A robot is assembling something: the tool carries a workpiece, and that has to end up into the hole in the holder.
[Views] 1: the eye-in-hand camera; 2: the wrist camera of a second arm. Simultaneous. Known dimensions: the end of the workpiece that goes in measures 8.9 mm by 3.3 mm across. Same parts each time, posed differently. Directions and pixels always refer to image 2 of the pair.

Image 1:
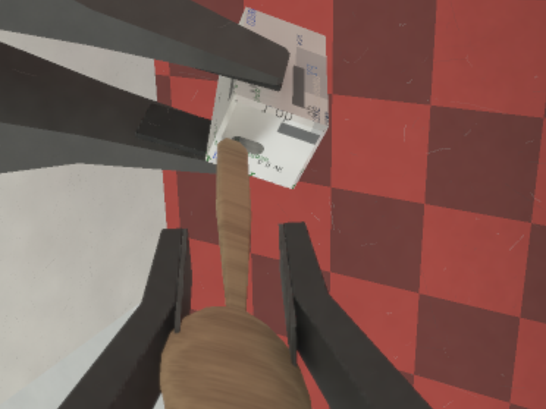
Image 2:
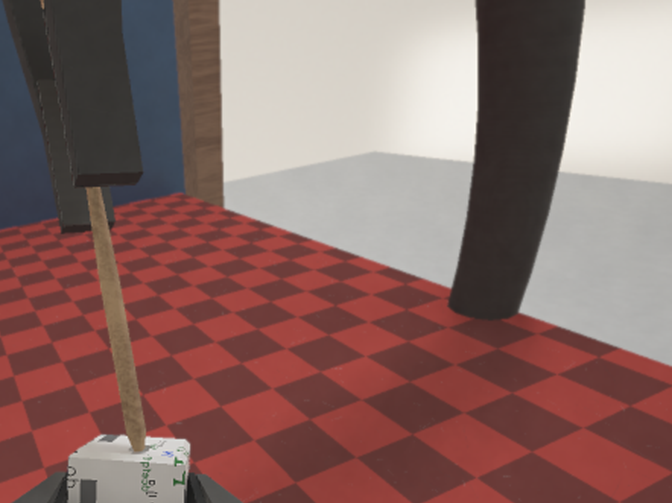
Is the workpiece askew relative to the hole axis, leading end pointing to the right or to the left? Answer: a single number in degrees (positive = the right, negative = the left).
13
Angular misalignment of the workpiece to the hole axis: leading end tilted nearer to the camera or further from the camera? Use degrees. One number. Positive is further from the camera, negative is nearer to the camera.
-2
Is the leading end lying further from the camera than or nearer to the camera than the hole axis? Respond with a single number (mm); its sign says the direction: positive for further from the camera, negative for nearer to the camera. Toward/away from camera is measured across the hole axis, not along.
-4.3
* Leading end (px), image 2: (139, 449)
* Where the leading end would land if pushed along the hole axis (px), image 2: (139, 451)

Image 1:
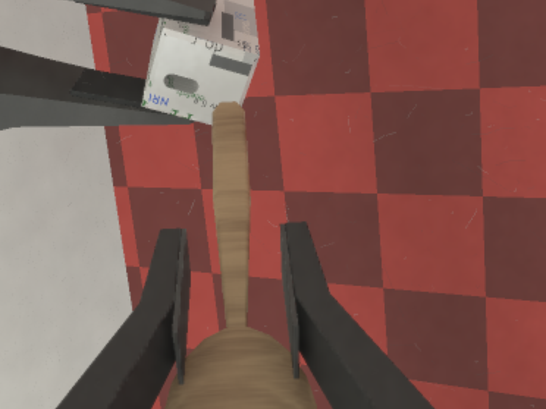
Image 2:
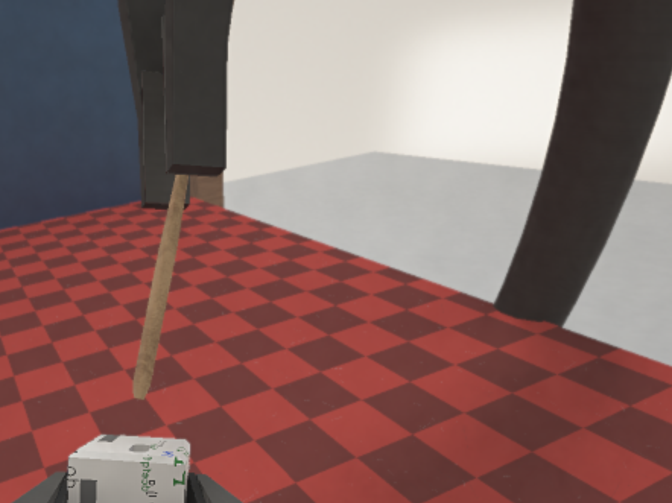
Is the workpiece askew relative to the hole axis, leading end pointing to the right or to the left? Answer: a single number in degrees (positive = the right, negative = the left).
-9
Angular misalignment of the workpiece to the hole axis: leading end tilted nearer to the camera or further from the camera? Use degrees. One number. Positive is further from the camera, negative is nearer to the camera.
-2
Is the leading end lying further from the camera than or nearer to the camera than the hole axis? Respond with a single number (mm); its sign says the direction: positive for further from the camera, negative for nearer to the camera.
13.2
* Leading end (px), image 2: (138, 398)
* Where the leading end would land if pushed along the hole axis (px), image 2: (136, 439)

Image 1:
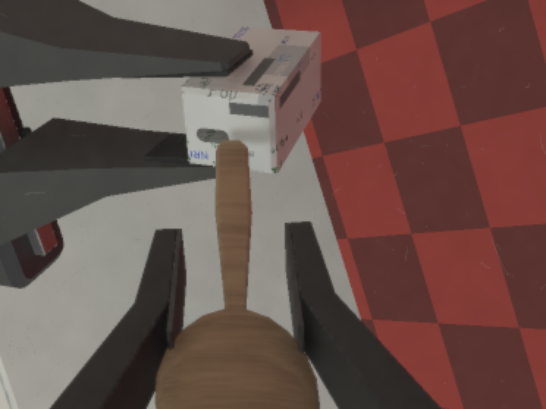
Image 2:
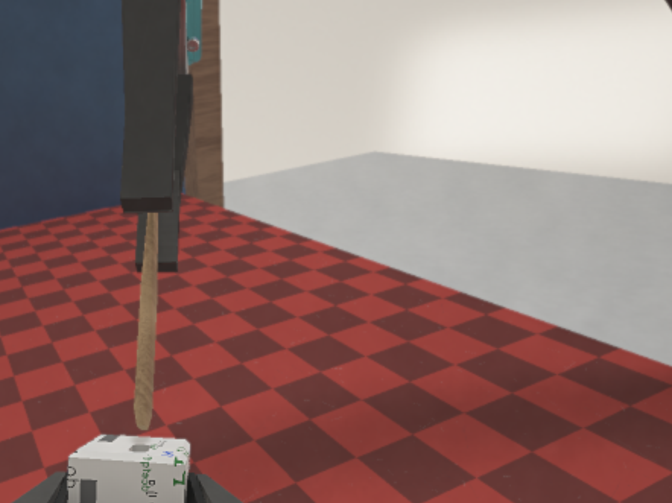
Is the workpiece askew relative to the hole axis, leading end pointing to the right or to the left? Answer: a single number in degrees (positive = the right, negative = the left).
0
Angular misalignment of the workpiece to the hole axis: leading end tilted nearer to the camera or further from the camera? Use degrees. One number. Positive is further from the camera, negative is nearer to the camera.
-21
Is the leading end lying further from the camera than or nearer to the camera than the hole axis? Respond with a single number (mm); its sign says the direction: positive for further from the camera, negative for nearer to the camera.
7.5
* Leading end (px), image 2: (142, 427)
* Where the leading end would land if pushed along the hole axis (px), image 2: (141, 442)

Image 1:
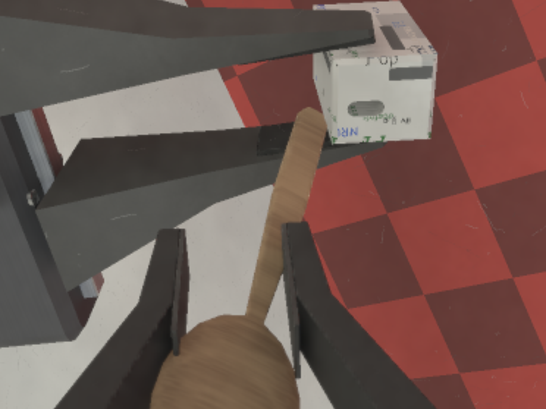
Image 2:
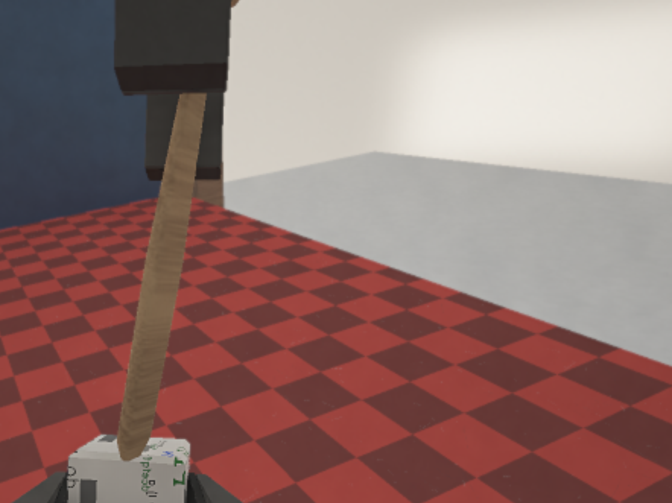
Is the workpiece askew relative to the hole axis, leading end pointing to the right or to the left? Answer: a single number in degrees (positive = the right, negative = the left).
-7
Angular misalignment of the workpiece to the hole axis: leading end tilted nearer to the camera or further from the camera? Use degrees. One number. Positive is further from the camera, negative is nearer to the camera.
16
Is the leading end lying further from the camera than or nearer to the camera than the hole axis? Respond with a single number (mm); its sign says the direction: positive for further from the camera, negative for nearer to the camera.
-14.0
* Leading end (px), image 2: (130, 456)
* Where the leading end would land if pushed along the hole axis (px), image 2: (130, 460)

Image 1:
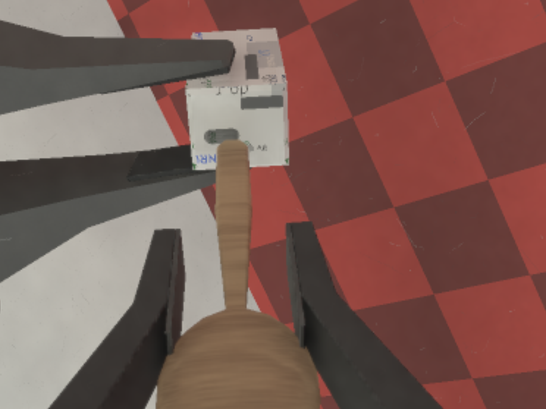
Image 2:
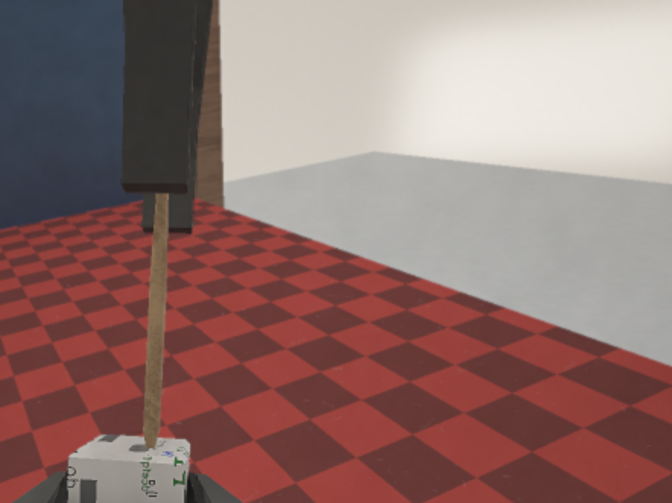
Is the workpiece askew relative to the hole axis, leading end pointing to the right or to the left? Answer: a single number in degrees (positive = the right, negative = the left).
0
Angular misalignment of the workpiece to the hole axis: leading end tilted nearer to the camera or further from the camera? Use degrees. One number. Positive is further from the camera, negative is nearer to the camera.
0
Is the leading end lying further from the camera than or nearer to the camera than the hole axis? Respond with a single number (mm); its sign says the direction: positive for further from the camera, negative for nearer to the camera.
2.5
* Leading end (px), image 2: (151, 446)
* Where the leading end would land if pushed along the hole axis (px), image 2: (150, 446)

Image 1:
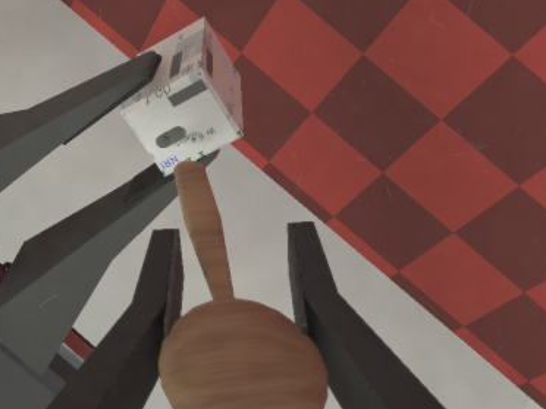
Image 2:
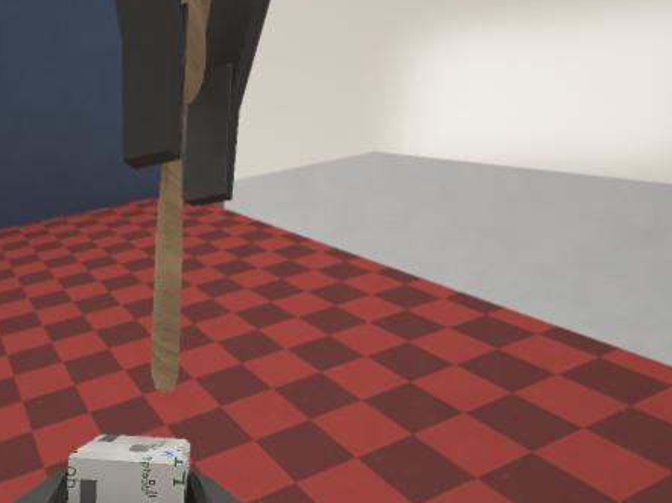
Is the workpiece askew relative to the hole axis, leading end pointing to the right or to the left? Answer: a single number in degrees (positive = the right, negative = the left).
0
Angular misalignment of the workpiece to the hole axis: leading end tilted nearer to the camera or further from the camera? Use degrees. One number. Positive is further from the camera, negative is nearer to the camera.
-10
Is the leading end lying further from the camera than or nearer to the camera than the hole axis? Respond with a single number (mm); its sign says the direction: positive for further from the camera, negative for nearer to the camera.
3.2
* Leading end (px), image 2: (164, 390)
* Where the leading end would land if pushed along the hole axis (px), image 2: (161, 446)
